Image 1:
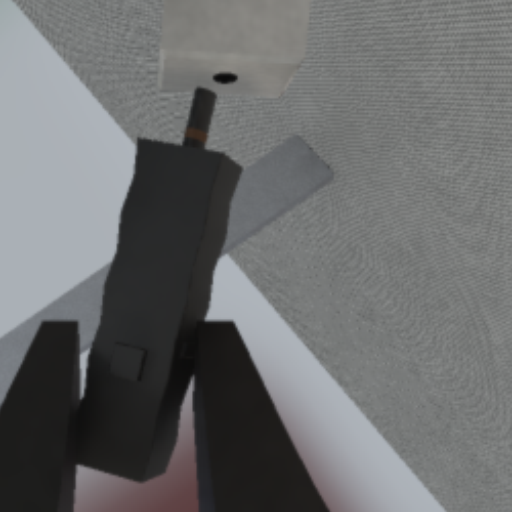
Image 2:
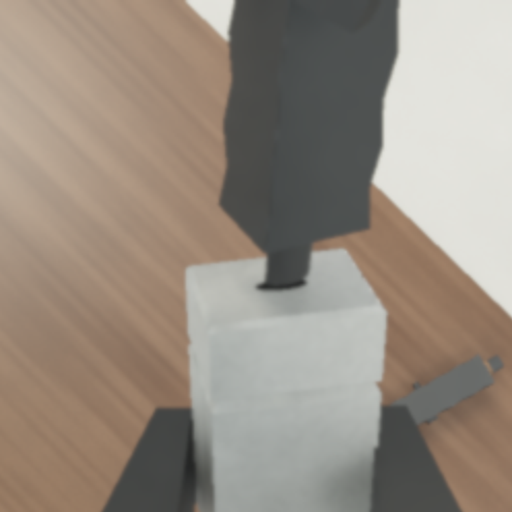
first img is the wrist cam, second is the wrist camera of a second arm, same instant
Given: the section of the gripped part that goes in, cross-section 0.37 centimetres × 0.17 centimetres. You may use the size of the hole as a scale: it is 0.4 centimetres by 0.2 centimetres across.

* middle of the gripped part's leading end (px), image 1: (206, 92)
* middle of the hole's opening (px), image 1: (225, 78)
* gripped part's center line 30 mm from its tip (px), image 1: (122, 446)
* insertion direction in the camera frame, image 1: [0.08, -0.99, -0.09]
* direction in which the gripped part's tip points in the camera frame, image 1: [0.21, -0.96, -0.15]
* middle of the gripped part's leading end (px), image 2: (286, 278)
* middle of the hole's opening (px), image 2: (281, 284)
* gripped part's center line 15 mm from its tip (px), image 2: (308, 73)
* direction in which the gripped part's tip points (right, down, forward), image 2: [-0.01, 0.70, 0.71]
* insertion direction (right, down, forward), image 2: [0.06, 0.79, 0.61]
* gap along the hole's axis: 1.2 mm
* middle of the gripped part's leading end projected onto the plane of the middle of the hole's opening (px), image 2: (286, 292)
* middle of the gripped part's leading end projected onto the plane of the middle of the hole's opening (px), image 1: (207, 77)

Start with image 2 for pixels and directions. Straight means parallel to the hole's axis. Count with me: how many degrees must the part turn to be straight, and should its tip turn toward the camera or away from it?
7 degrees, toward the camera.

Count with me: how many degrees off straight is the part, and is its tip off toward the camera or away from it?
7 degrees, away from the camera.

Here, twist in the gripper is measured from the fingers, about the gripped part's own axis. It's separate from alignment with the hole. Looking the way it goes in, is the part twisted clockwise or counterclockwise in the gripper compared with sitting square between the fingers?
It's twisted counterclockwise in the gripper.

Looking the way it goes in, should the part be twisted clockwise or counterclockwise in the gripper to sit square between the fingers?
It should be twisted clockwise in the gripper.

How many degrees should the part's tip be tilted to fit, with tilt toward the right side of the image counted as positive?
5°

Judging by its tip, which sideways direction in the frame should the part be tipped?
Right

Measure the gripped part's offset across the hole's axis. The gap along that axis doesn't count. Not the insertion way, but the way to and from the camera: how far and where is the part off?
1.4 mm too close to the camera

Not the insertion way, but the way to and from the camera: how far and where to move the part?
1.4 mm farther from the camera

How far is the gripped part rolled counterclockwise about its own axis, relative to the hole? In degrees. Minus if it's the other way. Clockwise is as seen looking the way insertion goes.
16

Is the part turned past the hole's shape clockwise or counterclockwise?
counterclockwise
